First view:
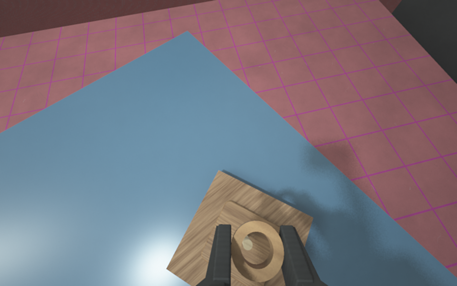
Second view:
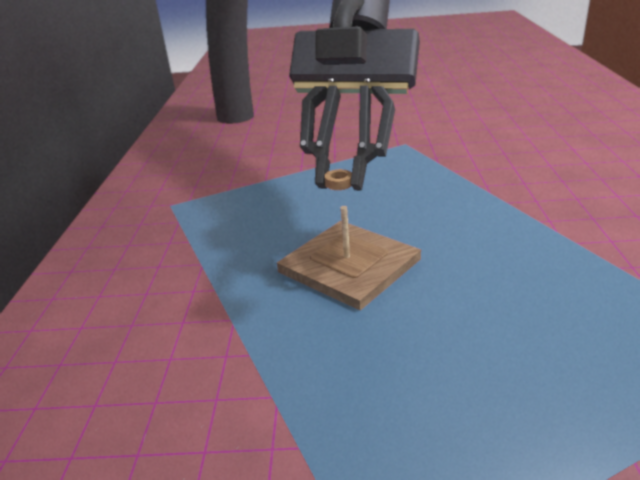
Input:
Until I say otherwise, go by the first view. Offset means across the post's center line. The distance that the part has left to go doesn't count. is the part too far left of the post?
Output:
no
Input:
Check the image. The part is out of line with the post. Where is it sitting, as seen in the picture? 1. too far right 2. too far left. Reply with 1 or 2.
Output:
1
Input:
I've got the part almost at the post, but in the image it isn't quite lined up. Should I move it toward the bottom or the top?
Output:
bottom
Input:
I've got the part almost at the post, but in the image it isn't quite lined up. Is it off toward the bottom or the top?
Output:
top
